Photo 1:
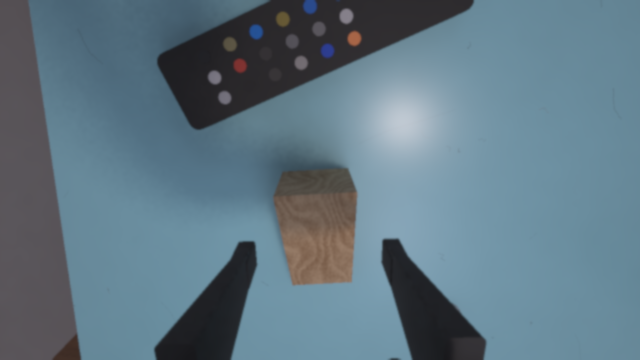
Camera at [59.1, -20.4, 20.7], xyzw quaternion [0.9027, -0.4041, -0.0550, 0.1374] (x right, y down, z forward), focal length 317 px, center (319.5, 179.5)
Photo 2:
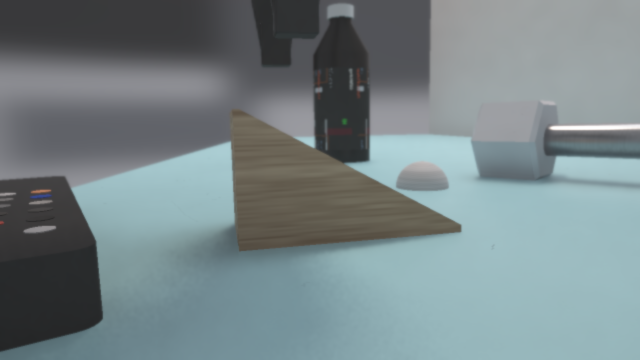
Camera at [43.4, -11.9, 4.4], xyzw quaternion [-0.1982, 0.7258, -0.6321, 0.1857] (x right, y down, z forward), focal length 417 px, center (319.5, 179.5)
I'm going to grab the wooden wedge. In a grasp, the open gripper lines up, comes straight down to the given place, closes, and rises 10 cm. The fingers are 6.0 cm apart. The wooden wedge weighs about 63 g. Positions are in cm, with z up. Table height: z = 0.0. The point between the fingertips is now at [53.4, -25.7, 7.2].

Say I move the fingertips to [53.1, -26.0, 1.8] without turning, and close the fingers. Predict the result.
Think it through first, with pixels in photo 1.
Open fingertips: [271, 216] and [364, 215]
Their height above the table: 1.8 cm
Way in: clear.
The fingers overlap it by 2.2 cm from their tips.
Width at the pads: 4.4 cm
Once gripped, the pads press on it head-on.
Weight: about 63 g
Center of mass: [318, 222], 0.5 cm horizontally from the middle of where it's gripped
The pads can hold that.
Answer: It's held firmly, and lifts cleanly.

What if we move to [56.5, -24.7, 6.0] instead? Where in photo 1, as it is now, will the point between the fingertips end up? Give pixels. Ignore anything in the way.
[345, 185]

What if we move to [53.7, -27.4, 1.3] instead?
[340, 219]

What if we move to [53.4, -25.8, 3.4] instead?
[320, 221]

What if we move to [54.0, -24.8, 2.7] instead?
[314, 198]
